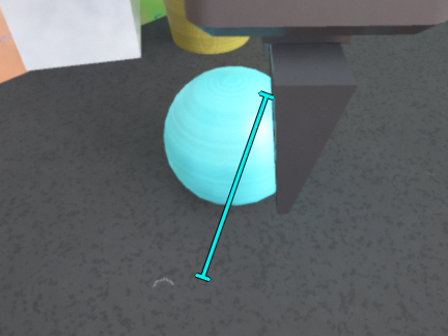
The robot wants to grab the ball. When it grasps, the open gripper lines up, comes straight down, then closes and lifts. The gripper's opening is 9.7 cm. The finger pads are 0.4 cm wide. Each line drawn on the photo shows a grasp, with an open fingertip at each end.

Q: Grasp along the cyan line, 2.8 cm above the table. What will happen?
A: It's held firmly, and lifts cleanly.
